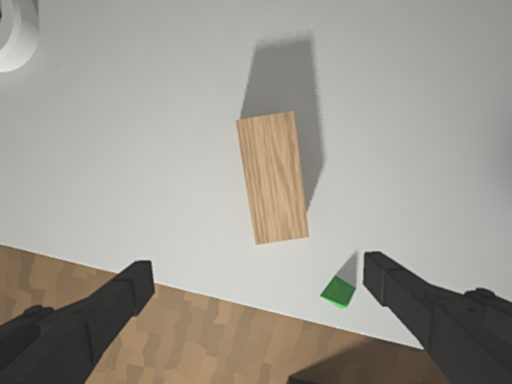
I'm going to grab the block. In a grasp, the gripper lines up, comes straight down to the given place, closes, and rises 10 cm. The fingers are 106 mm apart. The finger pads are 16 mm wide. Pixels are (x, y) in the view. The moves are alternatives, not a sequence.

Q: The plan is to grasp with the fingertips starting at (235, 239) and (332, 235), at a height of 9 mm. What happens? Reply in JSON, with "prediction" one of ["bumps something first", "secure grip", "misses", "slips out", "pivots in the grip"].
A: {"prediction": "slips out"}

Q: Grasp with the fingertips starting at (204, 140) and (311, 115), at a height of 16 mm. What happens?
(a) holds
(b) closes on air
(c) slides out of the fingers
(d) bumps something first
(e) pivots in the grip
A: a

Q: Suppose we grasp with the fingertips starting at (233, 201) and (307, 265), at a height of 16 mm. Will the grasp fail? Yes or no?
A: Yes

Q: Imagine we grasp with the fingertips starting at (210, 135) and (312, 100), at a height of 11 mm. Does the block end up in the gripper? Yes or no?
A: Yes

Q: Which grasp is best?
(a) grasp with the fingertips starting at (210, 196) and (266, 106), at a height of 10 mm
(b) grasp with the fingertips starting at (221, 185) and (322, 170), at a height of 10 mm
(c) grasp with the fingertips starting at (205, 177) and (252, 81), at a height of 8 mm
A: (b)

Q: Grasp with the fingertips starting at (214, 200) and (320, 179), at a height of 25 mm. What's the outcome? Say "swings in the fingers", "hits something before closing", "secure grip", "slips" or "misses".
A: secure grip

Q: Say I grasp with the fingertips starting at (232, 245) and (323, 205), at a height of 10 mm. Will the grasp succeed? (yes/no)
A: yes

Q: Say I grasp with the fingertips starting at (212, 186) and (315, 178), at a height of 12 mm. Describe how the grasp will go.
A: It's held firmly, and lifts cleanly.
